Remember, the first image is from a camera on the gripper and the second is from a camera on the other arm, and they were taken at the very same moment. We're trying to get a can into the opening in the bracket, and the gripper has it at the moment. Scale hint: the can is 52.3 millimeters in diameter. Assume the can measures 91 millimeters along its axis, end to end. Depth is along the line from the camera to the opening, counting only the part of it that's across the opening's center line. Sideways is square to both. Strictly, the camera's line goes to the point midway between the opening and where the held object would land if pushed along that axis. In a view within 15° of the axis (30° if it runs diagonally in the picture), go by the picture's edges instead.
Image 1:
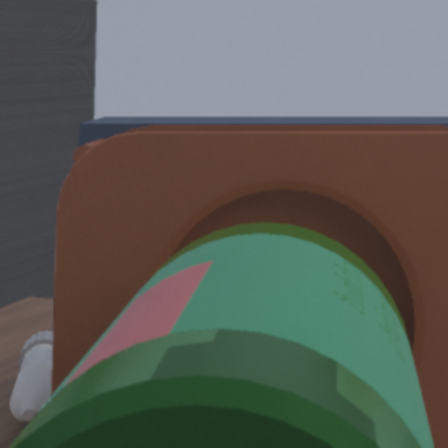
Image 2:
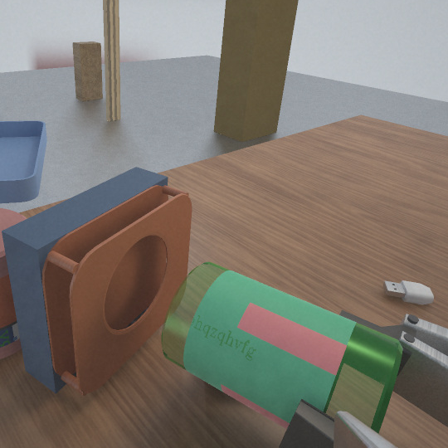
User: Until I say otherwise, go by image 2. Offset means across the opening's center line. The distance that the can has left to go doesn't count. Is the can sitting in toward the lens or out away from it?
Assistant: in
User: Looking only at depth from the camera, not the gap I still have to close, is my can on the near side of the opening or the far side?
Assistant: It's on the near side.
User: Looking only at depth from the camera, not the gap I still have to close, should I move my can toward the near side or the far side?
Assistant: Toward the far side.
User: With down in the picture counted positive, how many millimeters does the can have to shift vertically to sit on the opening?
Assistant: -0.7 mm
